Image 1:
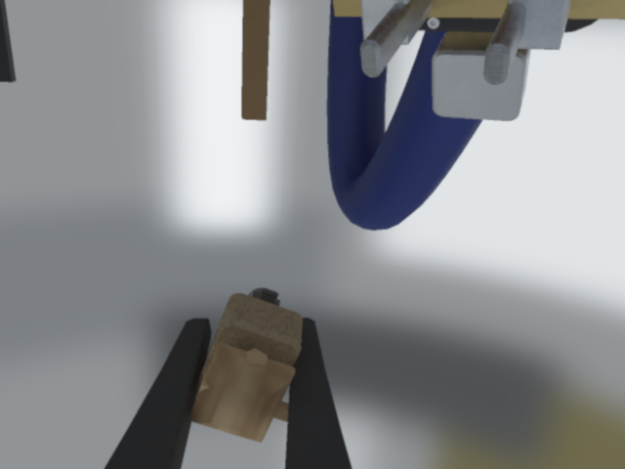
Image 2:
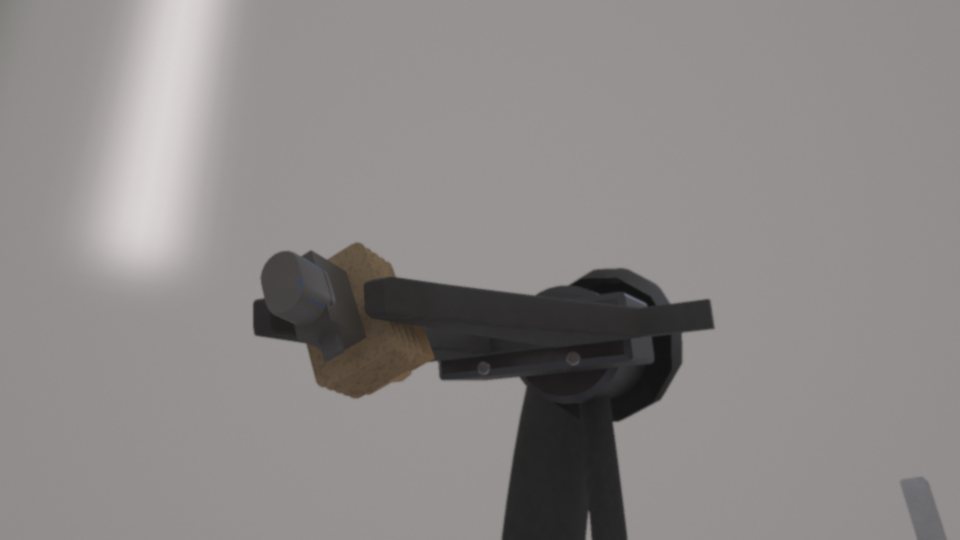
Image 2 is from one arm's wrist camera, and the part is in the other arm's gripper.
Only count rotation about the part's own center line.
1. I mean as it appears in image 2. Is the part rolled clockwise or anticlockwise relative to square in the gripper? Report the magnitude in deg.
Anticlockwise, 22°
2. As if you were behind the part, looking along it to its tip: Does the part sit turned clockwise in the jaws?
Yes
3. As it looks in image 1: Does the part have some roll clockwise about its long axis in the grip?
Yes
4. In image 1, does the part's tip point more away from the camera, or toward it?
Away
